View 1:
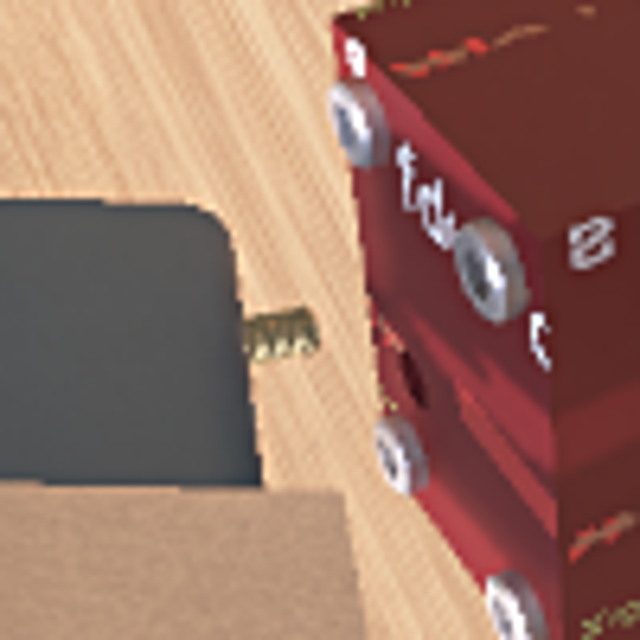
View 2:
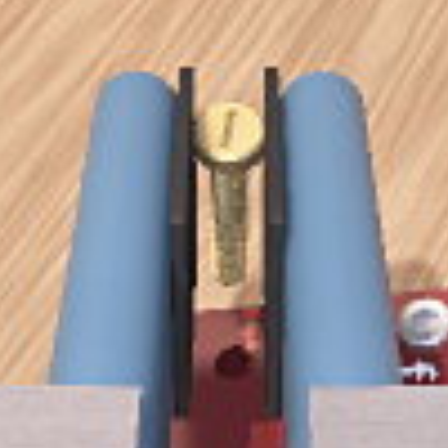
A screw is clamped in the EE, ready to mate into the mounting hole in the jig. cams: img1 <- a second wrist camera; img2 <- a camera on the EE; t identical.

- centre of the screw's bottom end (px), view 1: (309, 329)
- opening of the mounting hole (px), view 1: (413, 379)
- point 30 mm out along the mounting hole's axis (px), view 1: (37, 520)
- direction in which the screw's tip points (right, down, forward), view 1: [0.92, -0.14, 0.36]
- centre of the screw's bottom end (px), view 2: (230, 273)
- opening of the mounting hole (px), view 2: (233, 362)
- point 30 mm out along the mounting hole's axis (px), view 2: (160, 202)
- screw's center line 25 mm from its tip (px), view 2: (229, 144)
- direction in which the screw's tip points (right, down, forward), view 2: [0.00, 0.67, 0.74]
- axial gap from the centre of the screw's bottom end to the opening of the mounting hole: 4.3 mm
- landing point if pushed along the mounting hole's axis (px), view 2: (239, 293)
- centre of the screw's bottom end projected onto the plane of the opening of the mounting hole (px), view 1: (359, 310)
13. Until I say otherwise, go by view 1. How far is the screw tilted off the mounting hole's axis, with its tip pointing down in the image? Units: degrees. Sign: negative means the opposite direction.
8
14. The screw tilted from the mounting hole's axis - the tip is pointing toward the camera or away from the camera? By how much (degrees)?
Hard to tell from this view: somewhere between 11° toward and 19° away. A closer look or another angle would help.
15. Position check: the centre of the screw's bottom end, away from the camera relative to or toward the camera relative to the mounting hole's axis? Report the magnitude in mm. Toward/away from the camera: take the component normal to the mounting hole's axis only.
away, 7.3 mm
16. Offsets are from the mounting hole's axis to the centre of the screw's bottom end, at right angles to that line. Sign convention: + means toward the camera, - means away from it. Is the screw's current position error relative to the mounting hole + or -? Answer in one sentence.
The error is -.
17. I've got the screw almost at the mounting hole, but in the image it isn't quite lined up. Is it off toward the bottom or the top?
top
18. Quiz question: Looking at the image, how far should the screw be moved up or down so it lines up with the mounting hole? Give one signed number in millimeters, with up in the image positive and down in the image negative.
-6.4 mm
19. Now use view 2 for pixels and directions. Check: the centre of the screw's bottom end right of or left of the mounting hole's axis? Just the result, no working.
right
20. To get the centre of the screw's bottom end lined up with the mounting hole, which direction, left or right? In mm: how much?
left, 3.8 mm
